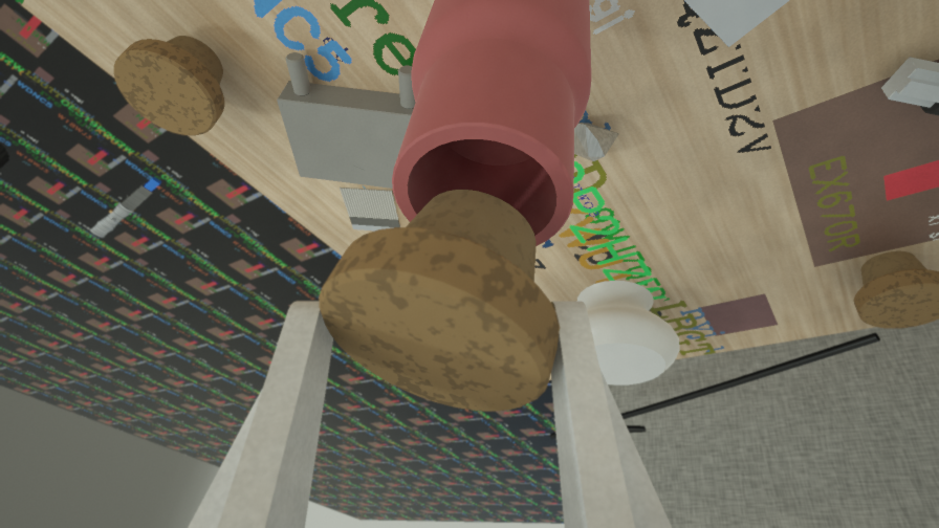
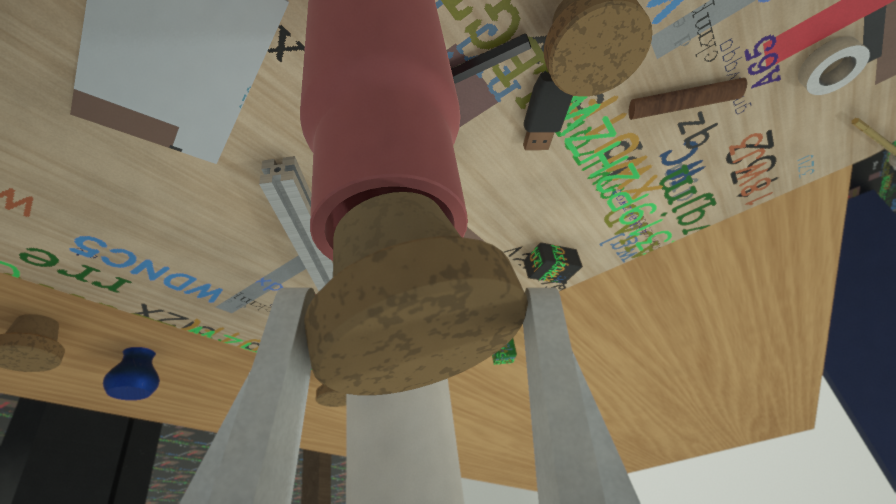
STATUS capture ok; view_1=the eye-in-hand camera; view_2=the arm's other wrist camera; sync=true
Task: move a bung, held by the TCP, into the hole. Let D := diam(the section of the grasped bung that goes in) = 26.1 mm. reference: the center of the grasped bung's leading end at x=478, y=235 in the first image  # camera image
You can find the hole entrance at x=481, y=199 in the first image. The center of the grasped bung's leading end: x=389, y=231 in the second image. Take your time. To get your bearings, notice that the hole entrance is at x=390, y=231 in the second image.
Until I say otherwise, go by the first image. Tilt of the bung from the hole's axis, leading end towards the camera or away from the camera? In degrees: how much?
0°
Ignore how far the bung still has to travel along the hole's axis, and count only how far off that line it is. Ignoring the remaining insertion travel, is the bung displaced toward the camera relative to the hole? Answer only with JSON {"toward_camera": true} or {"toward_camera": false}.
{"toward_camera": false}
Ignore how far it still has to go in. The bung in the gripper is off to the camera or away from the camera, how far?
Away from the camera, 5 mm.
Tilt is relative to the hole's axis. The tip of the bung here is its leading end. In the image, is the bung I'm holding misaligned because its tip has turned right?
Yes
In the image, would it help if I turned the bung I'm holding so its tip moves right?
No
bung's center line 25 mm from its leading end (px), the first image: x=428, y=352
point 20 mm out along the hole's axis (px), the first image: x=465, y=292
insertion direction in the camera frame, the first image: [0.13, -0.79, 0.60]
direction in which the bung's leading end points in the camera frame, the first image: [0.31, -0.74, 0.60]
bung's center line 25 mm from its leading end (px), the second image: x=426, y=346
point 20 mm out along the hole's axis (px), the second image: x=397, y=317
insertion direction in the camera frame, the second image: [-0.13, -0.80, 0.58]
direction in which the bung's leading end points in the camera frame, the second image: [-0.31, -0.78, 0.54]
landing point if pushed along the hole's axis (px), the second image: x=388, y=215
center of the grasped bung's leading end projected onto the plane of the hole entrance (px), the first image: x=480, y=219
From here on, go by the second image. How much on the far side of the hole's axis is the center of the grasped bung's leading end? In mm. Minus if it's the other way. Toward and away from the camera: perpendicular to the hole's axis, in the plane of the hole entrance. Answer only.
-5
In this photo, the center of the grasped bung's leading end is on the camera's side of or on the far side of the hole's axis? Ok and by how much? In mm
camera's side, 5 mm
